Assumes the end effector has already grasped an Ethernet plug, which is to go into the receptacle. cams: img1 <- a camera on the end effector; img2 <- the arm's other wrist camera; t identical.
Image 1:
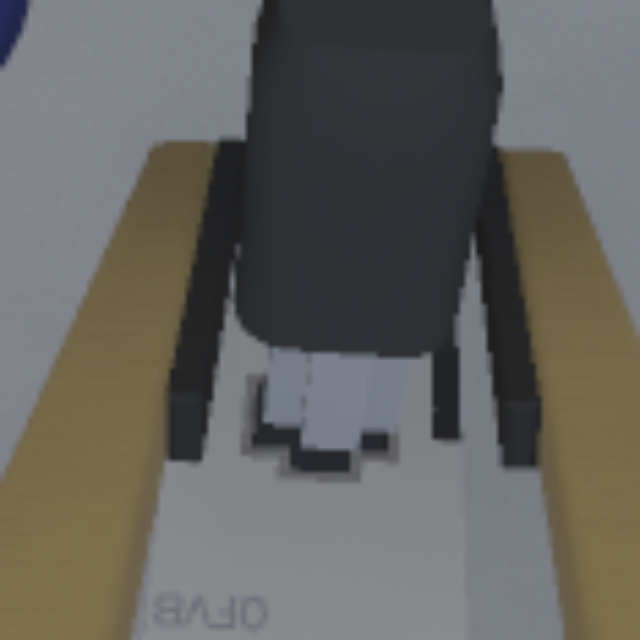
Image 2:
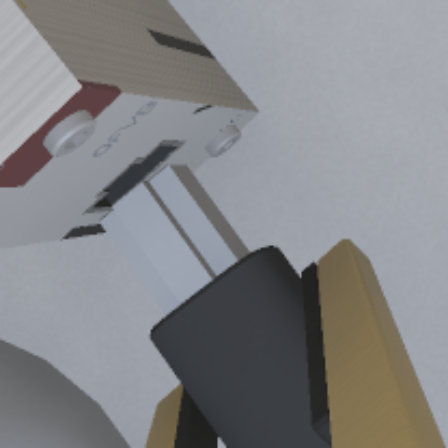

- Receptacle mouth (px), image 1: (321, 417)
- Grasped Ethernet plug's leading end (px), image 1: (330, 399)
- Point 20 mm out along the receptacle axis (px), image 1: (328, 269)
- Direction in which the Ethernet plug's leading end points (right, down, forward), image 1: [-0.08, 0.77, 0.64]
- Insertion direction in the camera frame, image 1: [-0.03, 0.77, 0.64]
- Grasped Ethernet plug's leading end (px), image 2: (142, 191)
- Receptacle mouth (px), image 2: (135, 176)
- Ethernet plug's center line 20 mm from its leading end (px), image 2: (235, 320)
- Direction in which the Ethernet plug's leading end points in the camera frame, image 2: [-0.59, -0.80, 0.14]
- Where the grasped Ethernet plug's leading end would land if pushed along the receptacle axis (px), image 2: (133, 180)
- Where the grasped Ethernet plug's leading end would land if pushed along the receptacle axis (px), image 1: (330, 411)
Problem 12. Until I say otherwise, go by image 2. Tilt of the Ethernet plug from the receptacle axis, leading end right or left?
Right
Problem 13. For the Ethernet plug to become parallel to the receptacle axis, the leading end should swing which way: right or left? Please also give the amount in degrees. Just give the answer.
Left, 2.8°
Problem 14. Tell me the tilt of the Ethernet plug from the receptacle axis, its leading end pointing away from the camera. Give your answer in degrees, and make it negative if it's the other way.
-1.1
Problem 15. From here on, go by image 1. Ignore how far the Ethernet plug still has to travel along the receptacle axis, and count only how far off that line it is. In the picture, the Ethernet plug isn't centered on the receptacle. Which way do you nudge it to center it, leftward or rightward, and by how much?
Leftward, 1 mm
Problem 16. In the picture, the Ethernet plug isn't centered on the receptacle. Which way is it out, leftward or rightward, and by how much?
Rightward, 1 mm
